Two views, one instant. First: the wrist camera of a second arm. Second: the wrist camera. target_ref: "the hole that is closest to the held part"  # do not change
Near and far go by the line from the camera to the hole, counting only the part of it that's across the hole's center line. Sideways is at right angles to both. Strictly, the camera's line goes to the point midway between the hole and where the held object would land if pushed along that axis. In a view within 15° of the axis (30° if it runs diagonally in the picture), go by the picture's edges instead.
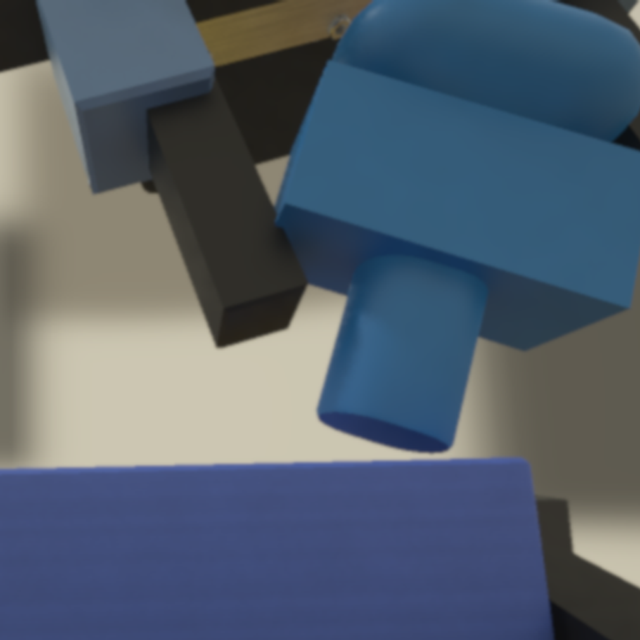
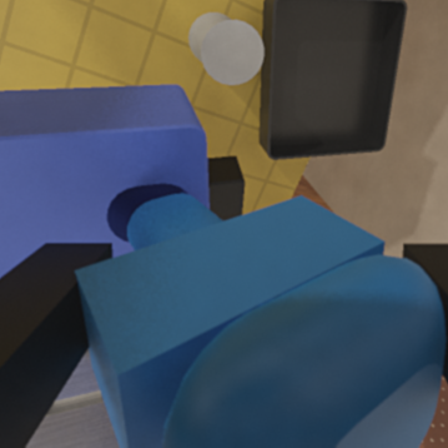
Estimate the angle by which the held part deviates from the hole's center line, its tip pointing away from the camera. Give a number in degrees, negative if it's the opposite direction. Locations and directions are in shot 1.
-8
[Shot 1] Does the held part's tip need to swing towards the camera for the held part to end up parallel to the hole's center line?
No
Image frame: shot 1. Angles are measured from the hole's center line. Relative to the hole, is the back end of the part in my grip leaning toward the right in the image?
Yes
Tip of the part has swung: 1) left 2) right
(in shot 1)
1
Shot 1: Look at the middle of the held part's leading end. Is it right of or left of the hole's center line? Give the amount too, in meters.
Right, 0.0028 m
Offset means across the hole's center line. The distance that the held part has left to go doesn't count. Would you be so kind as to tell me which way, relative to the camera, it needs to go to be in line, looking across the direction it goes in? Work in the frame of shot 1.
Toward the camera
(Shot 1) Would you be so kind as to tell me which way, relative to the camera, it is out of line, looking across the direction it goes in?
Away from the camera
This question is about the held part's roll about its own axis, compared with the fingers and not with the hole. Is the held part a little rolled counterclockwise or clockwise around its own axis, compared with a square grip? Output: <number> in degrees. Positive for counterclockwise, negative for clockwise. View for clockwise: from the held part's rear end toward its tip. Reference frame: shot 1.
0
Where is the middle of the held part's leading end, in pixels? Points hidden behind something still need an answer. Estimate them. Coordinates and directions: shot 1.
[380, 433]
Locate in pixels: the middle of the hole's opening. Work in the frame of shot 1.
[362, 467]
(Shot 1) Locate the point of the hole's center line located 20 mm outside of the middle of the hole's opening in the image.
[351, 332]
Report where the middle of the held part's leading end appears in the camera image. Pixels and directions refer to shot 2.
[165, 221]
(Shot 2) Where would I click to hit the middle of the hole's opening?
[152, 214]
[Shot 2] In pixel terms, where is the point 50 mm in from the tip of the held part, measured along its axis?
[292, 357]
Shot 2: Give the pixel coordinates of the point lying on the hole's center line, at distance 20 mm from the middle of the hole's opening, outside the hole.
[153, 258]
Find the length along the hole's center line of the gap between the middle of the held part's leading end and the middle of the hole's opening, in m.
0.0049 m
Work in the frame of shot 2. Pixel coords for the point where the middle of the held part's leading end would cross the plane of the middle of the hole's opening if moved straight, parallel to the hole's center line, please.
[164, 212]
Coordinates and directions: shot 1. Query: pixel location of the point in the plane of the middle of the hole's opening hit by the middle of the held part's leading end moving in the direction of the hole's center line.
[383, 467]
